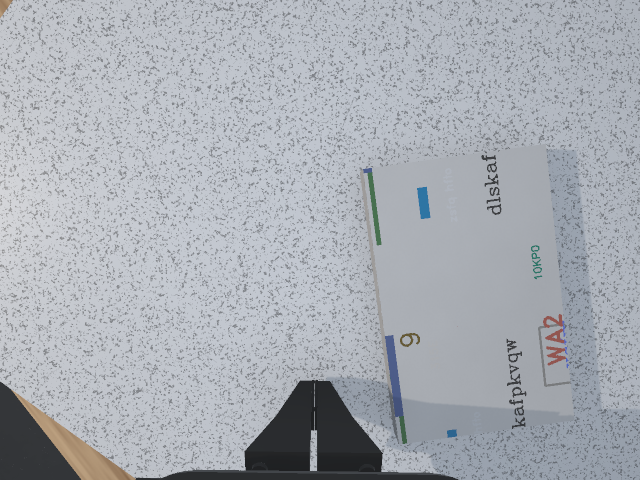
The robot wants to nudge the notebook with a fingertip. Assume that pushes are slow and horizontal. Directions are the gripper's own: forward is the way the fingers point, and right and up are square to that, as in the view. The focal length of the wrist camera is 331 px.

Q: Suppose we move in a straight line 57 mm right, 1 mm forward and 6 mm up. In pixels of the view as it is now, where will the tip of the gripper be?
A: (432, 381)

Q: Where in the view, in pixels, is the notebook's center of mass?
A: (465, 294)

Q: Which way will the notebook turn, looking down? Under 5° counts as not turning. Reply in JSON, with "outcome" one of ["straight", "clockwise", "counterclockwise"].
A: {"outcome": "counterclockwise"}
